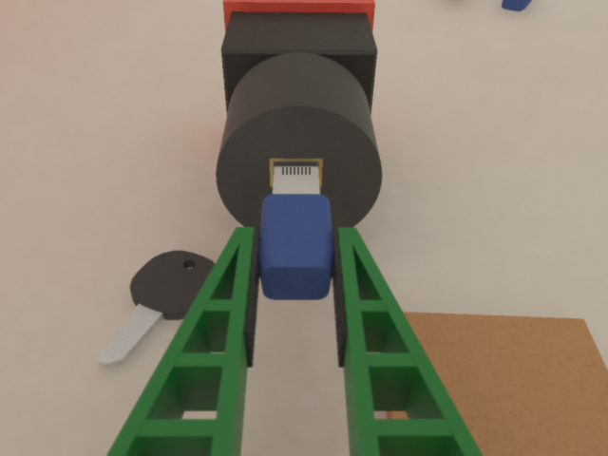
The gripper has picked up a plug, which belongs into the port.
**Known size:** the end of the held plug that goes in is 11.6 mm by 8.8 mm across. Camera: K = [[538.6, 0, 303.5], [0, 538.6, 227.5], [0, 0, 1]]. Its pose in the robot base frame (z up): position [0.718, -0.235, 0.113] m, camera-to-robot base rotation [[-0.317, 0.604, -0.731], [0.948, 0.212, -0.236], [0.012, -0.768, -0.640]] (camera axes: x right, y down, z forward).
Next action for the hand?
It's lined up and straight, so push it straight in.
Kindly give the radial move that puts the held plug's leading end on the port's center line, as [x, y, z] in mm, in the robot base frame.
[0.0, -0.1, -0.3]
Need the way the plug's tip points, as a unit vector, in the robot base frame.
[-0.95, -0.33, 0.00]
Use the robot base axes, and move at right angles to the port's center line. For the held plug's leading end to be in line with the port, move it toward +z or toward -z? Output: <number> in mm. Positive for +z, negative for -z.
-0.3
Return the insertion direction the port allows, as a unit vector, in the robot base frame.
[-0.95, -0.33, 0.00]
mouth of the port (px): [296, 172]
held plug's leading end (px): [296, 176]
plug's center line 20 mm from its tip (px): [296, 224]
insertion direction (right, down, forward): [-0.01, -0.64, 0.77]
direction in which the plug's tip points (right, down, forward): [-0.01, -0.64, 0.77]
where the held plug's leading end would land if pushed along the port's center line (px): [296, 171]
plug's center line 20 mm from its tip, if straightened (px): [296, 223]
